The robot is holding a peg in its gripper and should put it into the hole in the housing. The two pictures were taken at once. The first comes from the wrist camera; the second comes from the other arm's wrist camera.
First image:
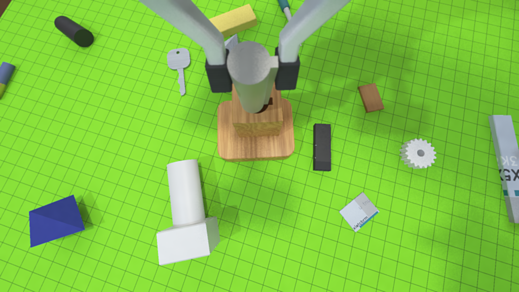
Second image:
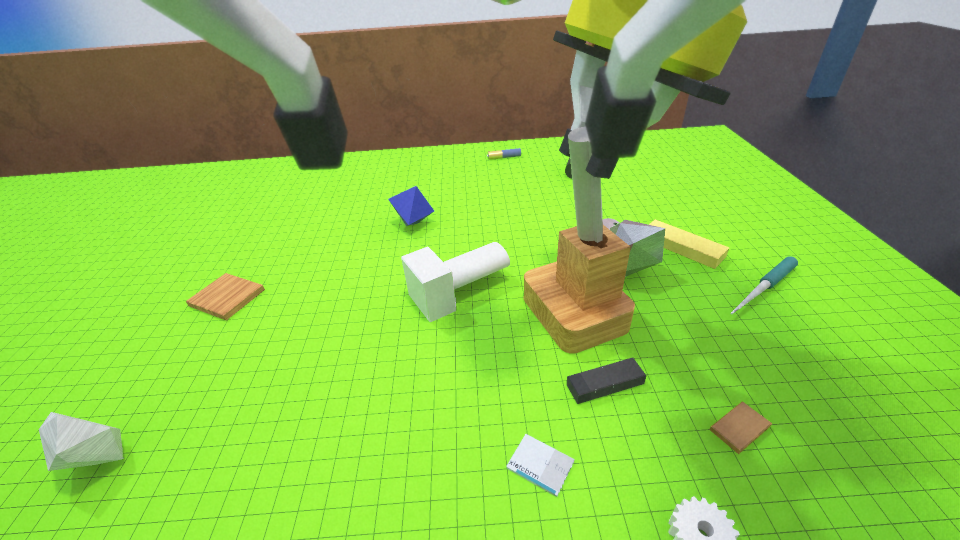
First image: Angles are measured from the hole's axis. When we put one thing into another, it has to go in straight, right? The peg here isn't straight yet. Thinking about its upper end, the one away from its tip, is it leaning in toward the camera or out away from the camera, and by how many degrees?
In toward the camera, 12 degrees.

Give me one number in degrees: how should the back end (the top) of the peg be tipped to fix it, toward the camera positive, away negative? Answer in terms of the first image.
-12°

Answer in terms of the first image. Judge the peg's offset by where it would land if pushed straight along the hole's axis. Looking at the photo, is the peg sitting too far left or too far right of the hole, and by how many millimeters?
Too far left, 3.3 mm

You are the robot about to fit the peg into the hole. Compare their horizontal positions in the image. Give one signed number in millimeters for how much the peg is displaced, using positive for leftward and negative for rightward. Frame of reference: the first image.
+3.3 mm
